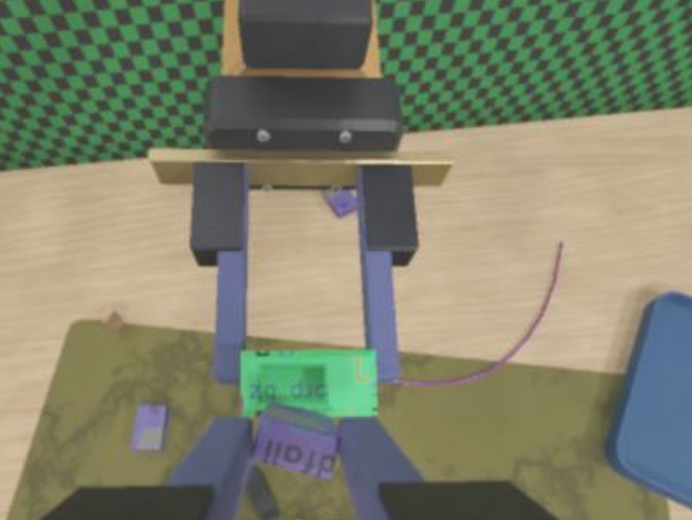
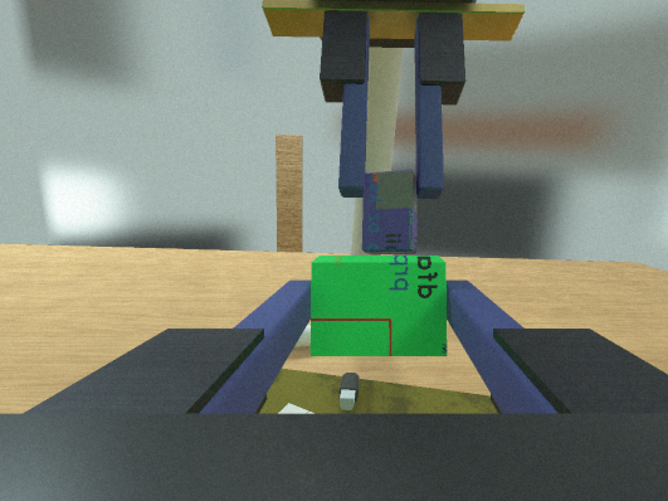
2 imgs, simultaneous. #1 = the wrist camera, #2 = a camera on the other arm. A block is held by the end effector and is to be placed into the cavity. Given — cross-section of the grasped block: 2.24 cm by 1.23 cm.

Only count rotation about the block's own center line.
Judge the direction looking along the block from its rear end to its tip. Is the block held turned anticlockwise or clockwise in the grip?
Clockwise
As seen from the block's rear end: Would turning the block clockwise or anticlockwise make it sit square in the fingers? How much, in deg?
Anticlockwise, 16°
